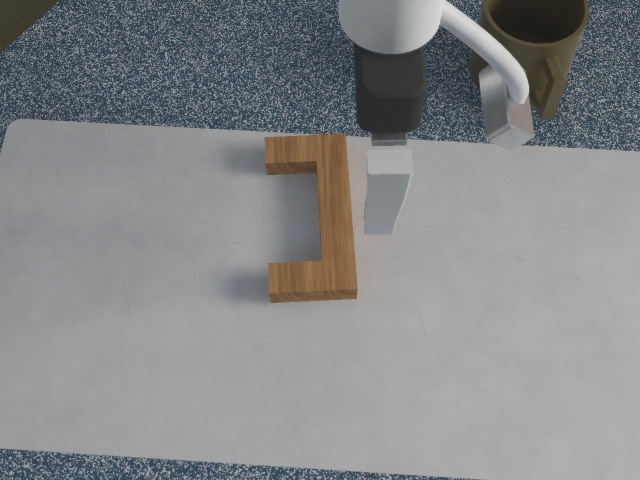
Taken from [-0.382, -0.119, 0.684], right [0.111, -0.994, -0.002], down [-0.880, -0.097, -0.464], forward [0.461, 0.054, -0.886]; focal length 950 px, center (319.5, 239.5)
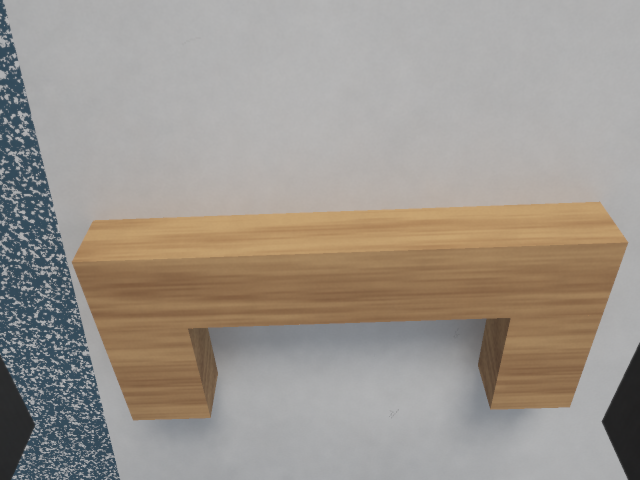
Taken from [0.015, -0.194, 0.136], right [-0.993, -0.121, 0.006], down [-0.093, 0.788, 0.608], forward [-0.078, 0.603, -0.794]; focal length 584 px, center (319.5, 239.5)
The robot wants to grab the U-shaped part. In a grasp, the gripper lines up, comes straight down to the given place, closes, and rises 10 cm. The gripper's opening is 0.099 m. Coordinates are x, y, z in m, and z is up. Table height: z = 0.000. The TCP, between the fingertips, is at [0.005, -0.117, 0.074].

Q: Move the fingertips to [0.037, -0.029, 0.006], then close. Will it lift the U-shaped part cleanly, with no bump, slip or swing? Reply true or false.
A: true
